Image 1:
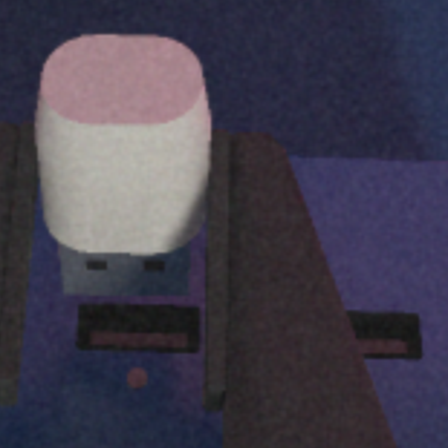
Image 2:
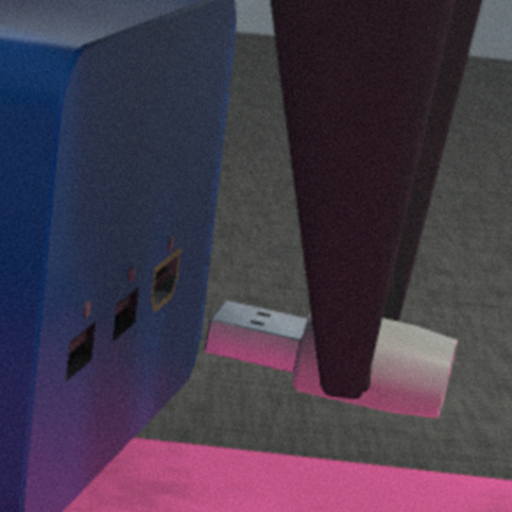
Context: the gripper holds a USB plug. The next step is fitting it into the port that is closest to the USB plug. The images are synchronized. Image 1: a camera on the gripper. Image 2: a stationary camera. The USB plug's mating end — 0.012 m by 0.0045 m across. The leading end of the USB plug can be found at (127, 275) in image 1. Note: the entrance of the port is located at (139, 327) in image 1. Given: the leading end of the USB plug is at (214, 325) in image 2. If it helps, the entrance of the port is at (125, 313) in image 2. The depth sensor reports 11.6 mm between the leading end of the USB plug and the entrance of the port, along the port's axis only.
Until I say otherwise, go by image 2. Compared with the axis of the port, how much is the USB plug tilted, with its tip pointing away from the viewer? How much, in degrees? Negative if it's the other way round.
-3

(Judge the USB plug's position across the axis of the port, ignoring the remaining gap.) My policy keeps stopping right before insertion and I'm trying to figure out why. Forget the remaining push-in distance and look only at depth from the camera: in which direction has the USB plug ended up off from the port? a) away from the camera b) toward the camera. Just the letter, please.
a

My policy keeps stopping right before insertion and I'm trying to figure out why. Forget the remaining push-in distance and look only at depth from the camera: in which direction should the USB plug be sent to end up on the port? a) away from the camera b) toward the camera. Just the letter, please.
b

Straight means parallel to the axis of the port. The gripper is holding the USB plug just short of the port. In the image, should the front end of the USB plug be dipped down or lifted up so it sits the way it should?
down
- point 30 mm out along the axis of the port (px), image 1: (148, 182)
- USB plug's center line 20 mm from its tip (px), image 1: (124, 155)
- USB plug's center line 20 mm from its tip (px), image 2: (364, 359)
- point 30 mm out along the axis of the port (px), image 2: (352, 349)
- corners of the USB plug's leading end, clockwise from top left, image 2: (225, 299), (219, 332), (203, 352), (209, 318)
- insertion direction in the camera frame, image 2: [-0.96, -0.16, 0.22]
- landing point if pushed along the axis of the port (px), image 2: (128, 312)
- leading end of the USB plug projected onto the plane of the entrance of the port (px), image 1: (124, 326)

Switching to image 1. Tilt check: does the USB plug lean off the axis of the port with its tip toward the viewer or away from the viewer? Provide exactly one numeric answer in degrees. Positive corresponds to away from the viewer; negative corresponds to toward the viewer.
-5

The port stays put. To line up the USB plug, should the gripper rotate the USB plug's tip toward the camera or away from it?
Rotate the tip 5° away from the camera.
